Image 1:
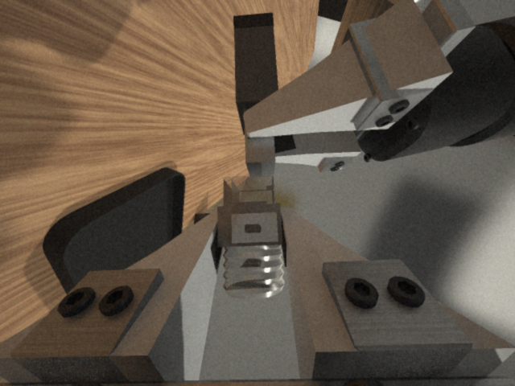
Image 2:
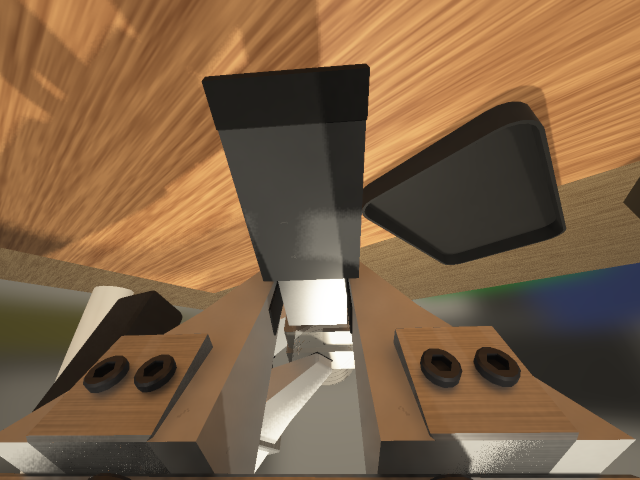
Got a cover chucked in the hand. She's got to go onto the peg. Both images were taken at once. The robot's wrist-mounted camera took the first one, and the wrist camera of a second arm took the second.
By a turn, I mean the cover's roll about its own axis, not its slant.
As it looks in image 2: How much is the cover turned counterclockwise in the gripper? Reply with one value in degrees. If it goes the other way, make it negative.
0.0
